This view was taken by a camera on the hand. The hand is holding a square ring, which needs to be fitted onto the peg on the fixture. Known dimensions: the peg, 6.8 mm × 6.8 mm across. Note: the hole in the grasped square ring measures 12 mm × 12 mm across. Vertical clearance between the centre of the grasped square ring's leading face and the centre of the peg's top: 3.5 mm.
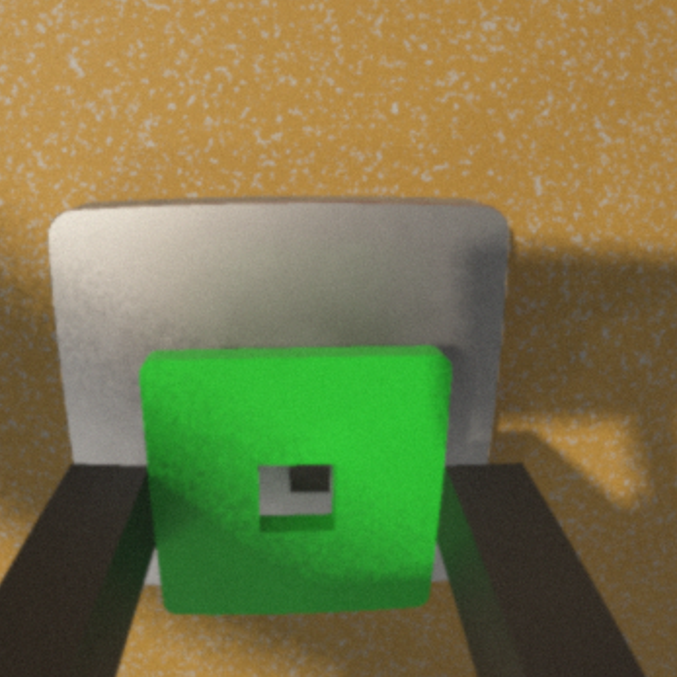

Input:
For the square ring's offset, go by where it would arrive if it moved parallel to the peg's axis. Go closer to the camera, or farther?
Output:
Farther.
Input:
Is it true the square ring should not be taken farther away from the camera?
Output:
No
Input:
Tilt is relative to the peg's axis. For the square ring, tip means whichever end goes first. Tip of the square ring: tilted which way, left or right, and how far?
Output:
2° to the left
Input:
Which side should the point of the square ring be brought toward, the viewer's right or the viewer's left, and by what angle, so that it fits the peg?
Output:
The viewer's right, 2°
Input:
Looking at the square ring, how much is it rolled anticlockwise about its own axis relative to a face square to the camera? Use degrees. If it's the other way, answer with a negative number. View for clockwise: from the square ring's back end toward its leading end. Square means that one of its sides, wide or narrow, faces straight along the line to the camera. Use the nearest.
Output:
-5
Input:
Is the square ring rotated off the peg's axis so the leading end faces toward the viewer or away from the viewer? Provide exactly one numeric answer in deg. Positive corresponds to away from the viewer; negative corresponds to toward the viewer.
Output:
+2
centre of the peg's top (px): (309, 475)
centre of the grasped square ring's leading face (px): (295, 482)
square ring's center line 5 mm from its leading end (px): (297, 497)
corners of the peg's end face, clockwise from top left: (289, 457), (330, 456), (329, 492), (289, 492)
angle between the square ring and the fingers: 4°
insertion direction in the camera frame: [-0.01, -0.33, 0.95]
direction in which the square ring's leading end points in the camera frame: [-0.03, -0.30, 0.95]
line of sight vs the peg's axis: 29°
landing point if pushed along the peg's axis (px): (295, 472)
